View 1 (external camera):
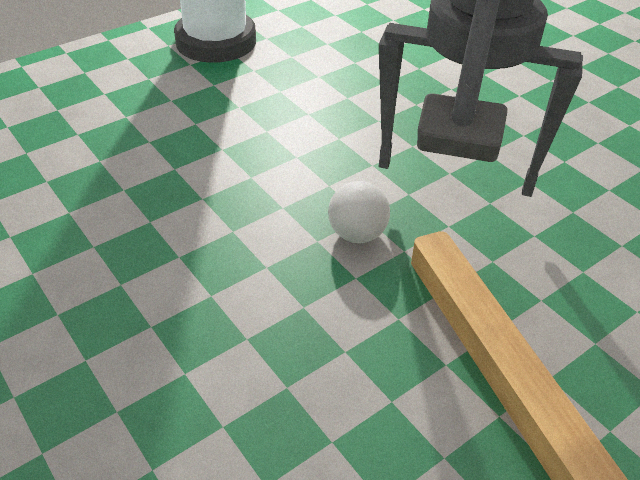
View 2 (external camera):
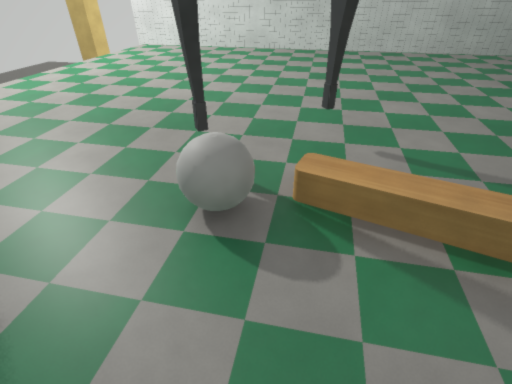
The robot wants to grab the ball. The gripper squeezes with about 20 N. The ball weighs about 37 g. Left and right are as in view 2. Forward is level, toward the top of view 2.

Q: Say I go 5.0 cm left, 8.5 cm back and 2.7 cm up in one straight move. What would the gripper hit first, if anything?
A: Nothing
